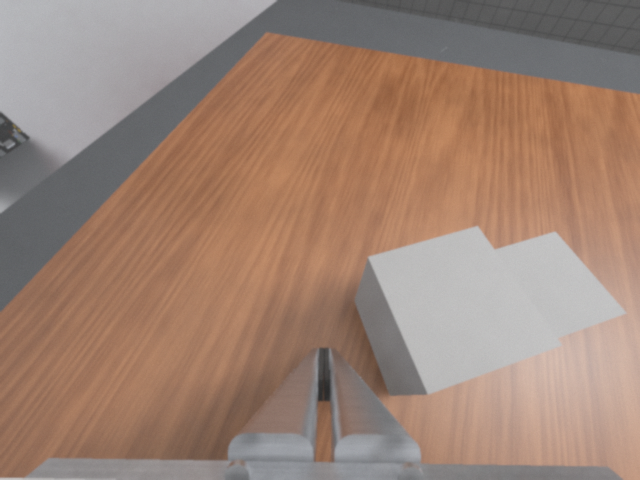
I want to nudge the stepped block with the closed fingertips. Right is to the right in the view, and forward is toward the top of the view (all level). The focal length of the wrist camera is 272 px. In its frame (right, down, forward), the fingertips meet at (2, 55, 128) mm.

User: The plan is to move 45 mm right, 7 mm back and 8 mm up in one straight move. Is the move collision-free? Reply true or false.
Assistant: false
